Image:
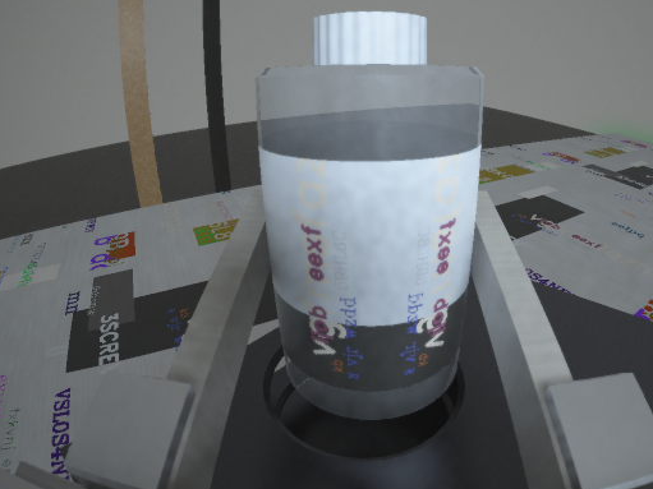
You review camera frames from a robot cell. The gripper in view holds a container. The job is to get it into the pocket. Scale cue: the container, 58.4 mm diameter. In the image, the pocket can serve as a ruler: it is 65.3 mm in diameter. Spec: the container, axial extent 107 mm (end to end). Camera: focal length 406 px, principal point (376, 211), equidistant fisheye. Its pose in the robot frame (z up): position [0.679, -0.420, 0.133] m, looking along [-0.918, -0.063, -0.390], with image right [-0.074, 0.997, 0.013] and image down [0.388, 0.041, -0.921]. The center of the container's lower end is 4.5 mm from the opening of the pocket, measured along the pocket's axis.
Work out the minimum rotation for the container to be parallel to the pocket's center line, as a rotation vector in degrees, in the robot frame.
[-1, 2, 0]
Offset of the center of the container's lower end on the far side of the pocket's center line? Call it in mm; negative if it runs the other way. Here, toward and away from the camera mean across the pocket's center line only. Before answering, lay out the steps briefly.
Bottom at (371, 359), pocket at (363, 377)
Gap along the axis ≈ 4.5 mm
Pushed straight in, it lands at (371, 368)
Its miss has a component of 8.7 px away from the camera
Scale that way ≈ 2.02 px/mm
Offset = 8.7 / 2.02 = 4.3 mm
=> 4.3
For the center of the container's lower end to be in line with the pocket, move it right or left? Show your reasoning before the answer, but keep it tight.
Bottom at (371, 359), pocket at (363, 377)
Gap along the axis ≈ 4.5 mm
Pushed straight in, it lands at (371, 368)
Its miss has a component of 7.7 px right
Scale that way ≈ 2.89 px/mm
Offset = 7.7 / 2.89 = 2.7 mm
=> Left
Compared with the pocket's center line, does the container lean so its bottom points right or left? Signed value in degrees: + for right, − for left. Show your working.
Bottom at (371, 359)
50 mm back along its center line: (370, 225)
If it were straight, that would be at (372, 228)
The difference has a component of 2.4 px left
At about 3.54 px/mm, that's 2.4 / 3.54 = 0.7 mm
Its rear end leans asin(0.7 / 50) = 1° that way, so its bottom points right
=> 1
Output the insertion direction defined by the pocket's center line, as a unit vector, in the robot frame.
[0.00, 0.00, -1.00]
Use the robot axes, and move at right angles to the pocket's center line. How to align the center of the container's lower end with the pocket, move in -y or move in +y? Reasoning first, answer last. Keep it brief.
Move right ≈ -2.7 mm, along [-0.09, 1.00, 0.00]
Move away from the camera ≈ -4.3 mm, along [-1.00, -0.09, 0.00]
y: -2.7 × 1.0 + -4.3 × -0.09 = -2.3 mm
=> -y
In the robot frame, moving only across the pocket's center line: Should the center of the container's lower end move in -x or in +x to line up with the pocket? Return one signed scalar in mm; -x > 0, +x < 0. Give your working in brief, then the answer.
Move right ≈ -2.7 mm, along [-0.09, 1.00, 0.00]
Move away from the camera ≈ -4.3 mm, along [-1.00, -0.09, 0.00]
x: -2.7 × -0.09 + -4.3 × -1.0 = 4.5 mm
=> -4.5
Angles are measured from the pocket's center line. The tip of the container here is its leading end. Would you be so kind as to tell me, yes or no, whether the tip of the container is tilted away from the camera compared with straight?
No
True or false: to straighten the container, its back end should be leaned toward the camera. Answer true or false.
true
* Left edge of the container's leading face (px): (293, 358)
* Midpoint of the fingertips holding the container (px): (370, 208)
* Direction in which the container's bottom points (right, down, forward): [0.00, 0.93, 0.35]
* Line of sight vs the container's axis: 48 deg
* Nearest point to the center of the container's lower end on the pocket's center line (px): (363, 368)
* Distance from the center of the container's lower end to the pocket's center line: 5.1 mm
